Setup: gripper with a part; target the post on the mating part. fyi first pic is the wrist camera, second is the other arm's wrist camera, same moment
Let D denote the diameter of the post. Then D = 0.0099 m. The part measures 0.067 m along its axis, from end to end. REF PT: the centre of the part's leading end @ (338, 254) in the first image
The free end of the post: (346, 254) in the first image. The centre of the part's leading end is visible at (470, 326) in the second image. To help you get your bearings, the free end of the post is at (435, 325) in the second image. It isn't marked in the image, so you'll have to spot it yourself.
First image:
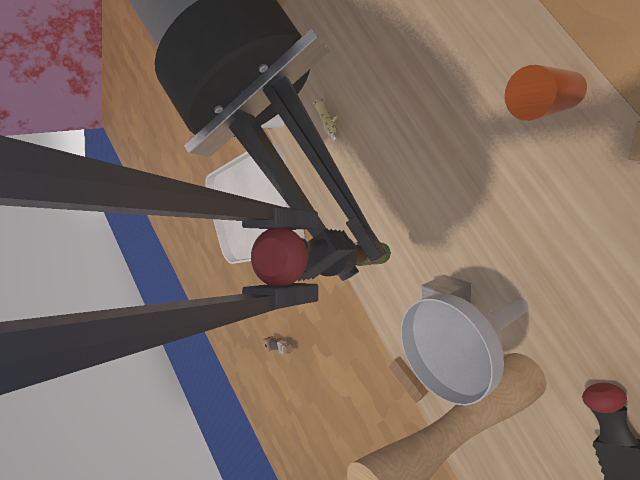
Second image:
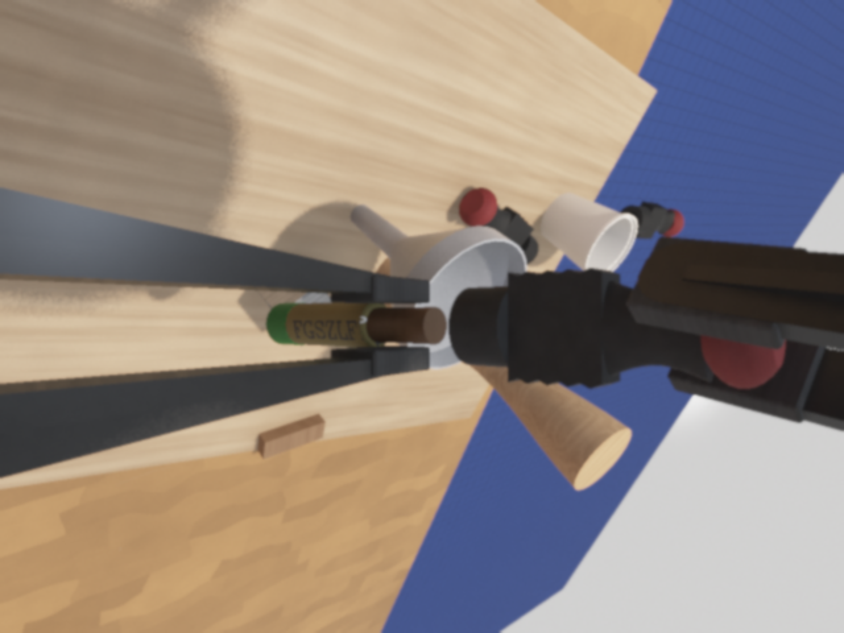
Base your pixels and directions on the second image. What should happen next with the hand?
It's lined up and straight, so slide it straight on.
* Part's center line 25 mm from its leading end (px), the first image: (318, 255)
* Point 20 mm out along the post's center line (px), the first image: (332, 254)
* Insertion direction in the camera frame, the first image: [0.39, 0.02, 0.92]
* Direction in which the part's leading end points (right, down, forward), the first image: [0.39, 0.02, 0.92]
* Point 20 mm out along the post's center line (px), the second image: (500, 326)
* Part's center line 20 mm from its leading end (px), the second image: (543, 327)
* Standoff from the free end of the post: 11 mm
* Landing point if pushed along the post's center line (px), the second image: (435, 325)
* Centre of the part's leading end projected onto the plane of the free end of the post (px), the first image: (346, 254)
